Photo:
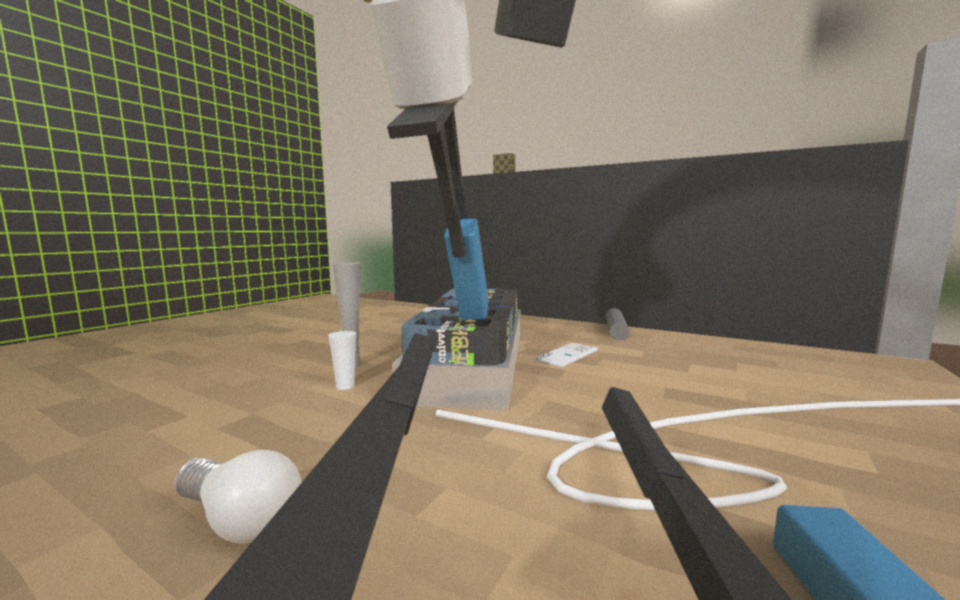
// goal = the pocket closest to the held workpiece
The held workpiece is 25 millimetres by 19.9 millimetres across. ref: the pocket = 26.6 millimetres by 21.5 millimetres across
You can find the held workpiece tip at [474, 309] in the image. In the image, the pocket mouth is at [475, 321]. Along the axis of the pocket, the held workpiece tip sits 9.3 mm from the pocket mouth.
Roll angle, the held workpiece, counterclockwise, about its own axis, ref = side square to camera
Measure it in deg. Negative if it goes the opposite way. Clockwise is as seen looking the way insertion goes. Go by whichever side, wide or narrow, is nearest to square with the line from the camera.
-11
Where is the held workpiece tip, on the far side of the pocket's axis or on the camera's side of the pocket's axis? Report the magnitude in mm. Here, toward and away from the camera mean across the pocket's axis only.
Hard to tell from this view: probably between 1.0 mm to the camera's side and 14.0 mm to the far side. A closer look or another angle would help.
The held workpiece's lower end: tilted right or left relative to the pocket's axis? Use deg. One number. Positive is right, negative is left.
7
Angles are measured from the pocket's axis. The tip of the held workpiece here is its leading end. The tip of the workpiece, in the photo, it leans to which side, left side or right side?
right
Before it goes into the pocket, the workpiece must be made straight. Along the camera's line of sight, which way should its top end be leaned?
Away from the camera
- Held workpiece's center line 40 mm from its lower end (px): [467, 264]
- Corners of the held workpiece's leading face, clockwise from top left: [464, 300], [488, 299], [485, 318], [460, 319]
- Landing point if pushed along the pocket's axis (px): [474, 321]
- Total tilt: 27°
